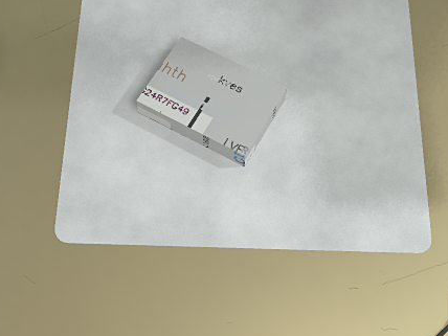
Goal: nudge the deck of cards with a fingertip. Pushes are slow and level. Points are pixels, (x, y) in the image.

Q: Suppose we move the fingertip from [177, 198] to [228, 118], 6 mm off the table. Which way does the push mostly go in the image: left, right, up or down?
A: up

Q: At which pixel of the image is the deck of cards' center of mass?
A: [212, 100]

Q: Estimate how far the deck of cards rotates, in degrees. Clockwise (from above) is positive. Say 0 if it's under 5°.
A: -39
